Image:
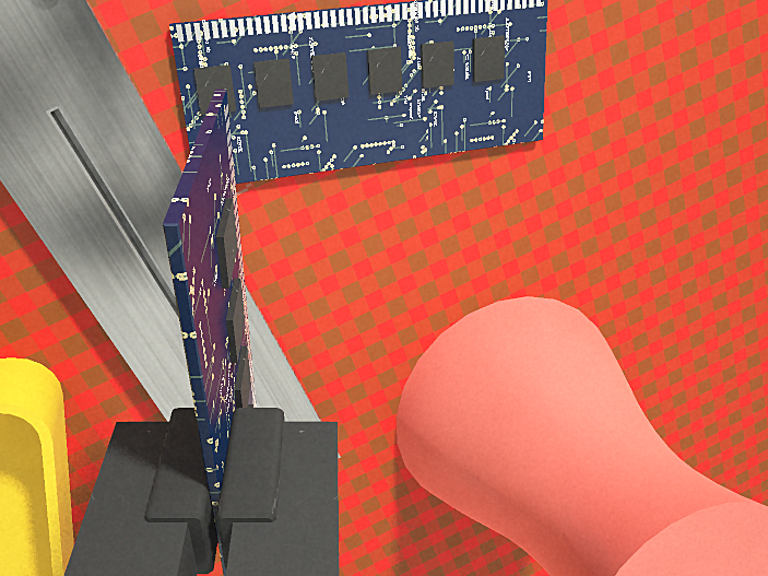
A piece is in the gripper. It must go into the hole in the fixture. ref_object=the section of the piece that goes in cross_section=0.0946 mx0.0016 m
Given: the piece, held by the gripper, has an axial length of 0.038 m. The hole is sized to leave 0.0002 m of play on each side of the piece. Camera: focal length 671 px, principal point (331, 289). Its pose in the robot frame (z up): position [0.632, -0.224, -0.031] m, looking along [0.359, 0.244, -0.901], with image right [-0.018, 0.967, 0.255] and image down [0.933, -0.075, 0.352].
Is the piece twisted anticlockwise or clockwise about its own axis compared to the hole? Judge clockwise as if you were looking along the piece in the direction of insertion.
clockwise

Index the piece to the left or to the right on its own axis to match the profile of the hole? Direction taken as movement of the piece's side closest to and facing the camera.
left

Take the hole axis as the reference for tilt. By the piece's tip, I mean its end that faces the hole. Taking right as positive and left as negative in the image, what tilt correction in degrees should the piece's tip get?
-16°

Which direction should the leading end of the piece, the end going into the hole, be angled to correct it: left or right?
left

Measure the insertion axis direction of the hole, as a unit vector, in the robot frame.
[0.00, 0.00, -1.00]

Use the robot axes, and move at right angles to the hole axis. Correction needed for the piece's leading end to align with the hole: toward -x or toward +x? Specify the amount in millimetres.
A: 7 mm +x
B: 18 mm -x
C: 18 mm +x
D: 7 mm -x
A

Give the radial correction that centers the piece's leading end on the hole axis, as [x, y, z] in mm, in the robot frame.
[6.6, -13.9, 0.0]

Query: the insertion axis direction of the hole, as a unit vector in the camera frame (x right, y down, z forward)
[-0.26, -0.35, 0.90]

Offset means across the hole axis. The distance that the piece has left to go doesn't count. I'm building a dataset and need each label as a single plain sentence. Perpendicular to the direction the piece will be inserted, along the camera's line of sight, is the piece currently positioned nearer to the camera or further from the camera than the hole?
It is positioned nearer to the camera.

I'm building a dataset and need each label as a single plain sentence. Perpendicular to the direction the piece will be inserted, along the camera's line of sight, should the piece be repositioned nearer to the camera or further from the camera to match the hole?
It should be repositioned further from the camera.

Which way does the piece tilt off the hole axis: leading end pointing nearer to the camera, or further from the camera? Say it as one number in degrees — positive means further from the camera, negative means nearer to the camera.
-14

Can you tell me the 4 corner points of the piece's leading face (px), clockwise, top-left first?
(217, 104), (228, 104), (264, 489), (257, 489)

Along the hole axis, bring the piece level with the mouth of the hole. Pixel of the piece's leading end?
(219, 258)

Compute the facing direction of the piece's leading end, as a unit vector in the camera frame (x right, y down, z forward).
[0.00, -0.59, 0.80]

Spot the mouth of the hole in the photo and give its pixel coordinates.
(163, 287)

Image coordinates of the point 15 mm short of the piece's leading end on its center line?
(236, 396)

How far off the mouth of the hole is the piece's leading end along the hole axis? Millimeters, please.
48 mm

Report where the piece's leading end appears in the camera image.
(245, 338)
